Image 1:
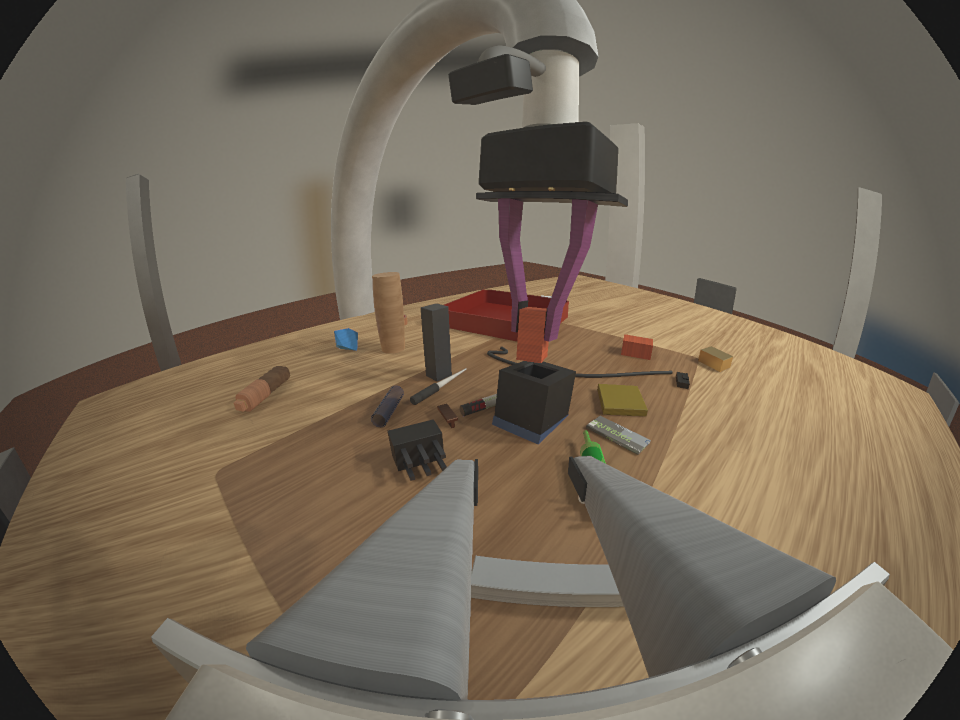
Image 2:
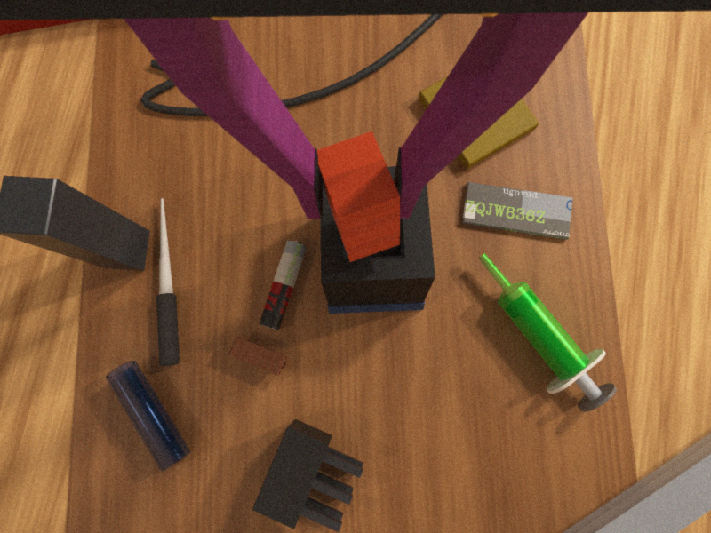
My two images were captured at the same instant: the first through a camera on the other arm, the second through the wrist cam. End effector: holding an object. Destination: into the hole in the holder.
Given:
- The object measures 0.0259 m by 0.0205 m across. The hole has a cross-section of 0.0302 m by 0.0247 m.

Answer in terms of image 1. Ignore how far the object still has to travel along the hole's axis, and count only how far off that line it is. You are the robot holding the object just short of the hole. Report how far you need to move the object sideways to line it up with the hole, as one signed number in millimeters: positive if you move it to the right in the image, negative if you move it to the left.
+5.2 mm
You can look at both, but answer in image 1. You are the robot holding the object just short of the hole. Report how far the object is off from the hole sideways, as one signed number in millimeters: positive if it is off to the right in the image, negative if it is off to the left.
-5.2 mm
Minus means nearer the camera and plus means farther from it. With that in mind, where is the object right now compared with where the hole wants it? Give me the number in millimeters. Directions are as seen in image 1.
-3.7 mm
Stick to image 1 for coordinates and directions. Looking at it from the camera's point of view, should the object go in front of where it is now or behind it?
behind
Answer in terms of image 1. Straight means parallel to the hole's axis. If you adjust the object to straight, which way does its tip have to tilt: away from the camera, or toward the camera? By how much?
Away from the camera, 2.7 degrees
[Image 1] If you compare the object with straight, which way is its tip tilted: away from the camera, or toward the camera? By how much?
Toward the camera, 2.7 degrees
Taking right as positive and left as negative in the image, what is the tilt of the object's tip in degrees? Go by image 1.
2.4°
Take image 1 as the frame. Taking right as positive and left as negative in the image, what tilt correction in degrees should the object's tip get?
-2.4°
